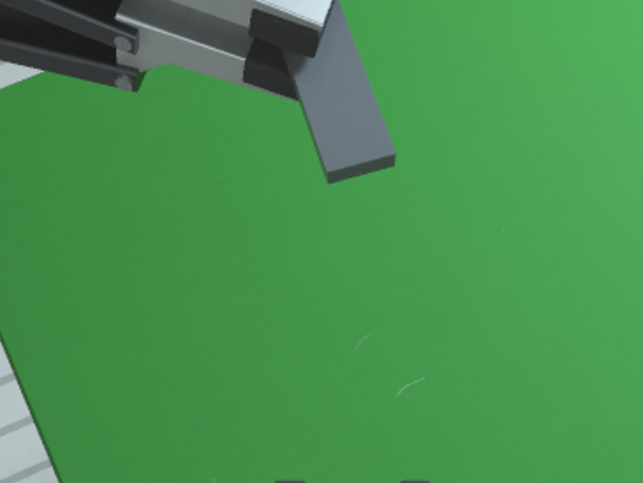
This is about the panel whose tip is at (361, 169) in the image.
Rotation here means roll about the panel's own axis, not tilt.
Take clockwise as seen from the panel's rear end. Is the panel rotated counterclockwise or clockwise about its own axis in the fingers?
Clockwise

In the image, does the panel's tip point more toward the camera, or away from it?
Toward
